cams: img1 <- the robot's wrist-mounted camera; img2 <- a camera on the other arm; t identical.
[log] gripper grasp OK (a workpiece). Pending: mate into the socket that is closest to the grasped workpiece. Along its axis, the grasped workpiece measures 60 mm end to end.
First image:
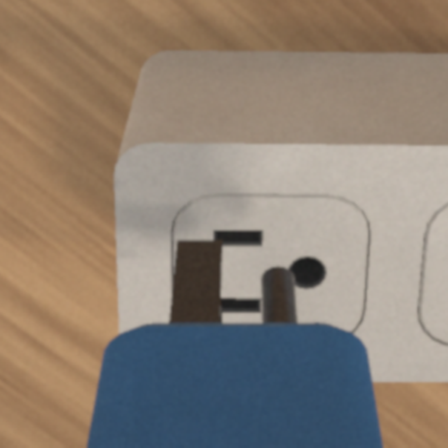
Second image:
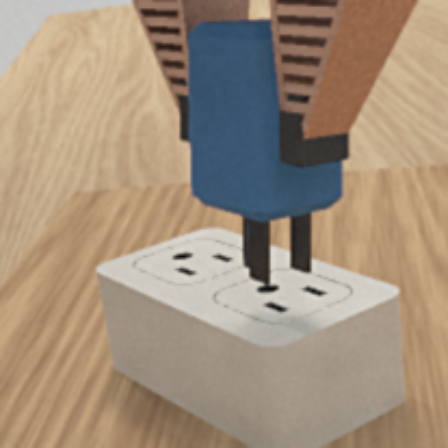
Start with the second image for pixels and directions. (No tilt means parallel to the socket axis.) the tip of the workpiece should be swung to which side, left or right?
right

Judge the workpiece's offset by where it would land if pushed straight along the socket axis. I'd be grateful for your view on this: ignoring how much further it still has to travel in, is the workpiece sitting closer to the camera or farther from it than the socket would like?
closer

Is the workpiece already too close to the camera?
Yes

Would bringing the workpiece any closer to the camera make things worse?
Yes

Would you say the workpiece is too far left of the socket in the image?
Yes

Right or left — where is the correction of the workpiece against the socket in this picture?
Right

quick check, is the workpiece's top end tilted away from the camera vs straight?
yes

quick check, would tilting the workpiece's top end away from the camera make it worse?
yes

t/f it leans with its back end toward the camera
false
